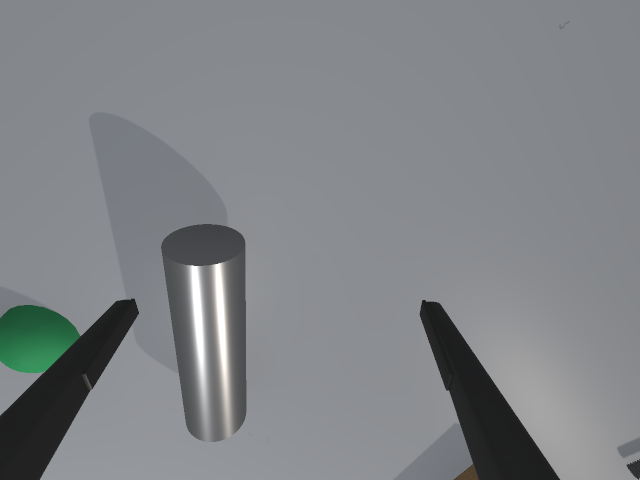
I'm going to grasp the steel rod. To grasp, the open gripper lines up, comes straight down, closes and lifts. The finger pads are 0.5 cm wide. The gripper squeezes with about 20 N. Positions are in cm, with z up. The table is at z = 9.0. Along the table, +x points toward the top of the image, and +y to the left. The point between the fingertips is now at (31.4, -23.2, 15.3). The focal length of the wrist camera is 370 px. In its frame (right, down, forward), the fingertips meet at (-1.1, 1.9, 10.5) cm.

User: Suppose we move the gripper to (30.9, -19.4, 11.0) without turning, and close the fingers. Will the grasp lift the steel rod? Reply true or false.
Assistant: false

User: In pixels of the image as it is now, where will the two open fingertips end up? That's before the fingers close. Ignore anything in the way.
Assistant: (88, 244) and (293, 245)
